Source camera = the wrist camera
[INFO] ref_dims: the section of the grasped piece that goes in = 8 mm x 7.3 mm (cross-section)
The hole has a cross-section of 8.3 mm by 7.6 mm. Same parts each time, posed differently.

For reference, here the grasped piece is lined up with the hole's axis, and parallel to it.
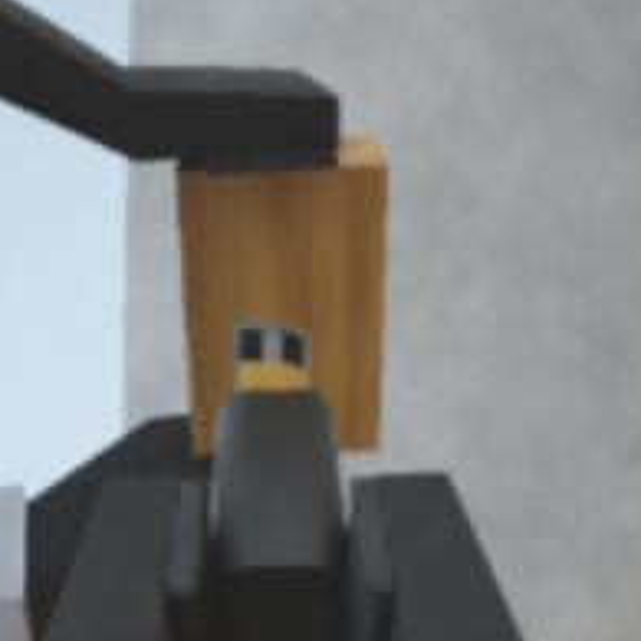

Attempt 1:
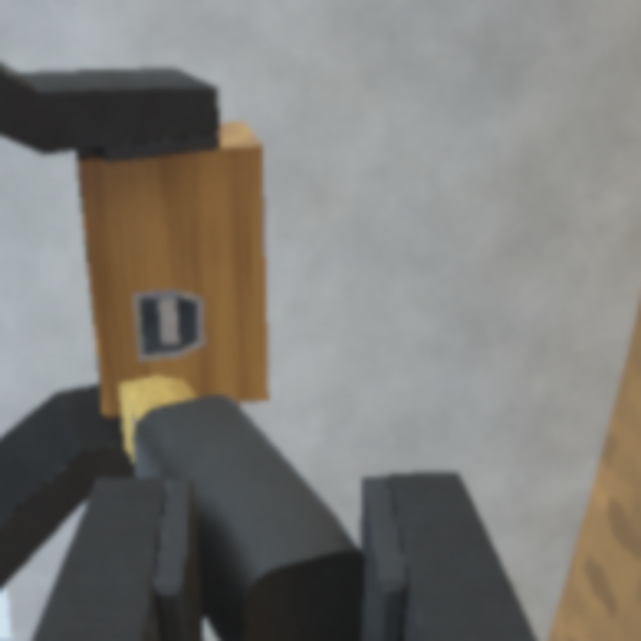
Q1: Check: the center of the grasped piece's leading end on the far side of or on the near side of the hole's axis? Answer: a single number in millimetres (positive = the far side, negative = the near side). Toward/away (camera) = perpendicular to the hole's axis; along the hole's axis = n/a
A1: -2
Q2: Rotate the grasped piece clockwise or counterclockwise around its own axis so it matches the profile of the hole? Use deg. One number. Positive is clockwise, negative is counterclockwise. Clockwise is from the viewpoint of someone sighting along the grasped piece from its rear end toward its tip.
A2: 0
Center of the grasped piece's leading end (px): x=153, y=408
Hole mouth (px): x=169, y=324
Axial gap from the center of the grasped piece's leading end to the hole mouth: 27 mm

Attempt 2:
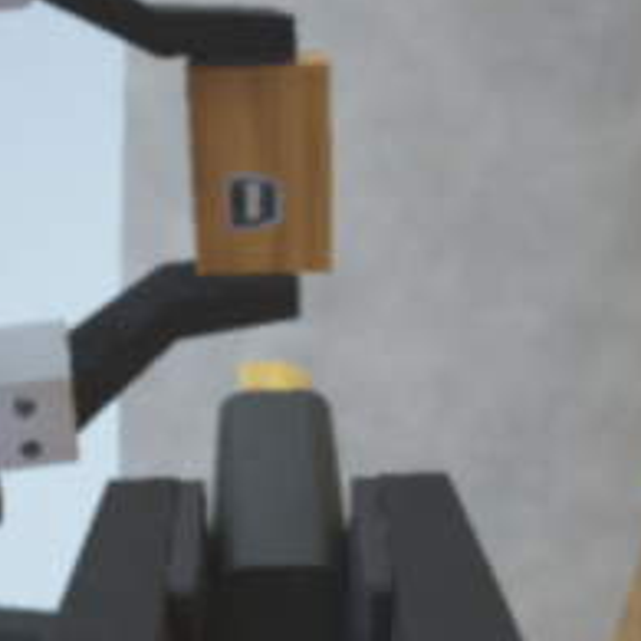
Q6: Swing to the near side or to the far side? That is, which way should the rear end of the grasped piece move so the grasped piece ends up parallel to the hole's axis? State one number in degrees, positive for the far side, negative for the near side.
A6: -1
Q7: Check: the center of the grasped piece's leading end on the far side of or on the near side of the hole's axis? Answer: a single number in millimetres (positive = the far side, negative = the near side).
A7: 4
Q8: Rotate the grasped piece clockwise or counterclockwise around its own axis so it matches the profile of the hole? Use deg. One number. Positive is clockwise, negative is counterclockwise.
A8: 0
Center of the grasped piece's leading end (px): x=273, y=392
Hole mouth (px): x=253, y=202
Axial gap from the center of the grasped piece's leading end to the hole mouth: 67 mm

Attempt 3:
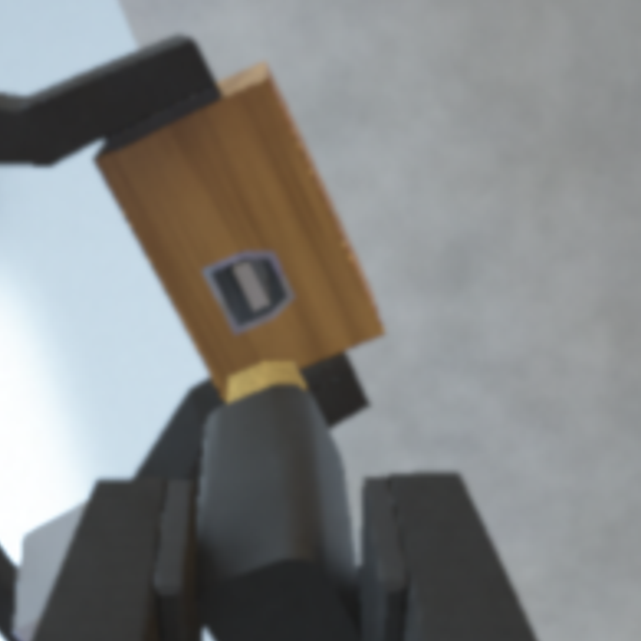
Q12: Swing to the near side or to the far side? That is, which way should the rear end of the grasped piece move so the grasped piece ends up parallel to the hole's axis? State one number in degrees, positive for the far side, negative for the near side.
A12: -1
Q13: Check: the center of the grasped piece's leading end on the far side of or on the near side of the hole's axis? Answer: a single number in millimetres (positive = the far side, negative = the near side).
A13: 5
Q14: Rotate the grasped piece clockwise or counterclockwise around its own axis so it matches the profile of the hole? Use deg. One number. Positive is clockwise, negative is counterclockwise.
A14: 0
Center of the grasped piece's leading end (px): x=273, y=392
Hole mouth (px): x=251, y=288
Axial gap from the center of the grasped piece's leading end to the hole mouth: 20 mm

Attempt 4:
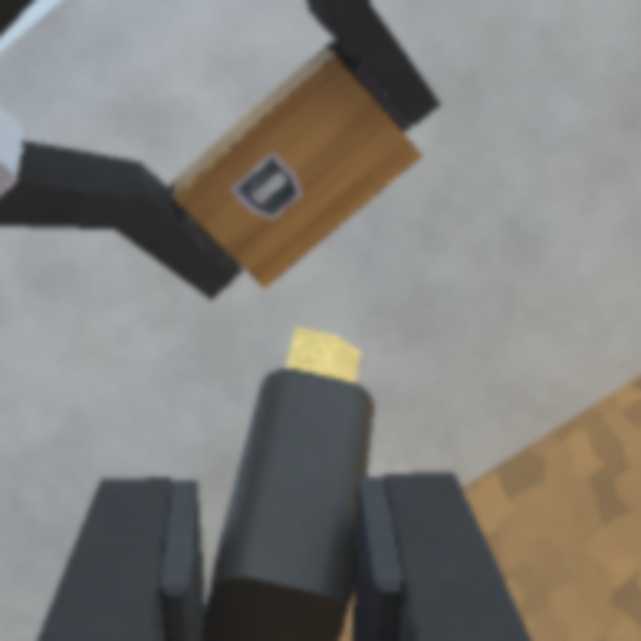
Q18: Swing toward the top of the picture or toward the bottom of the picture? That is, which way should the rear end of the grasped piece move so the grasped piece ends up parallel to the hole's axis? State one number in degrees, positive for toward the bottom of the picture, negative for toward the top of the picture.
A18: -9
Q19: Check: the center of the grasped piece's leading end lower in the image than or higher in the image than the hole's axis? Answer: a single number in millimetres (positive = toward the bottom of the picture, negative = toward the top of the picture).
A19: 3
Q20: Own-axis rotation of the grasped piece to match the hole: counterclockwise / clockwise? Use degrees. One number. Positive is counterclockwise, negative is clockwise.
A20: -38
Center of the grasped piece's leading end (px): x=322, y=363
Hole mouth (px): x=269, y=189
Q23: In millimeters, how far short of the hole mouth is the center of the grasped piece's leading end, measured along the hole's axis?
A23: Can't tell exactly from nearly end-on: probably 66 to 86 mm. A look from the side would settle it.

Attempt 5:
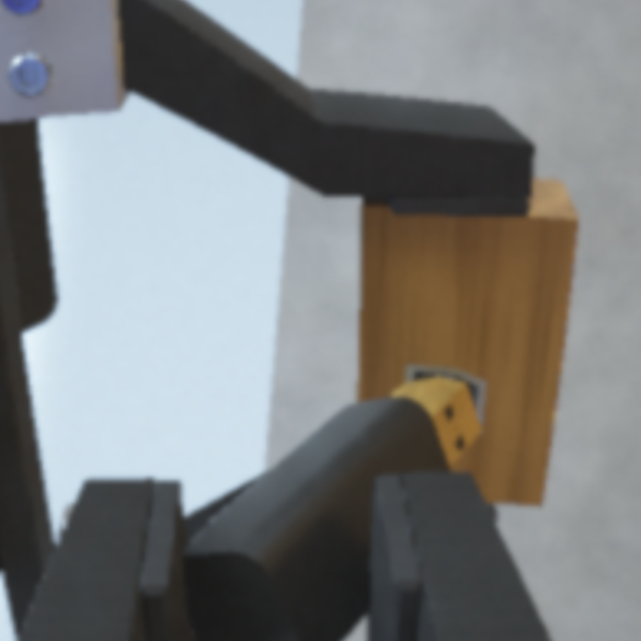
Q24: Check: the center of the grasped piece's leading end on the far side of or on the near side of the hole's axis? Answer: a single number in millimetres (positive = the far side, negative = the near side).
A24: -3
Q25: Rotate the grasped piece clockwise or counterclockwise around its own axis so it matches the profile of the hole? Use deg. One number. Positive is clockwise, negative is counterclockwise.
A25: 24
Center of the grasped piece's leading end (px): x=445, y=410
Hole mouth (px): x=444, y=405
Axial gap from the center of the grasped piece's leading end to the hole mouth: 8 mm
